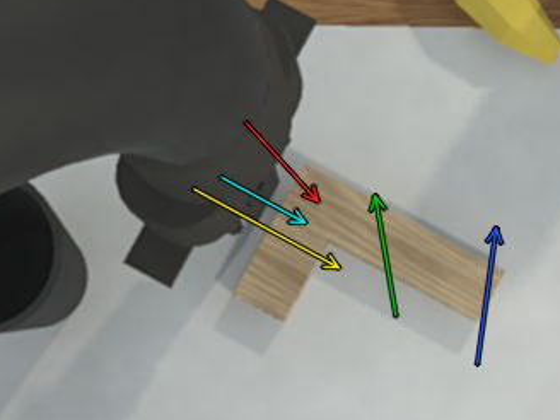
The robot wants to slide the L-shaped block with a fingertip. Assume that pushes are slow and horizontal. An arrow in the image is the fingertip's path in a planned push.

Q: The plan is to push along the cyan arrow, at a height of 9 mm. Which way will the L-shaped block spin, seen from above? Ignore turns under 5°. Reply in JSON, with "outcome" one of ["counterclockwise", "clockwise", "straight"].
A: {"outcome": "straight"}

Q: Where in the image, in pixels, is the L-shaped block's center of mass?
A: (359, 250)

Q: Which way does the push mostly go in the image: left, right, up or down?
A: right

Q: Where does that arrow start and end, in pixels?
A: From (221, 177) to (304, 222)
